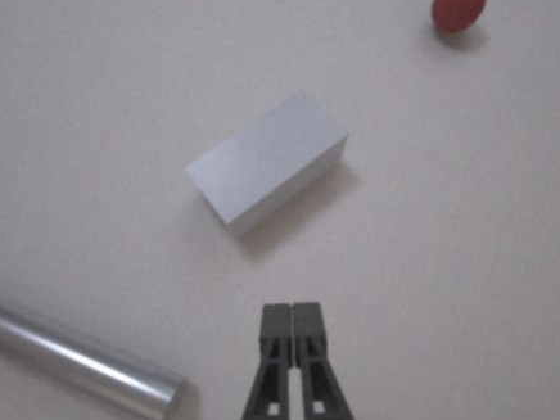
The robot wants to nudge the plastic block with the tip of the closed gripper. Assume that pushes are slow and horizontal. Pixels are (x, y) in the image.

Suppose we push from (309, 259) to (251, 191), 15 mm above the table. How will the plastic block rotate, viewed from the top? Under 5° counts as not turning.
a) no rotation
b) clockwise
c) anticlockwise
b
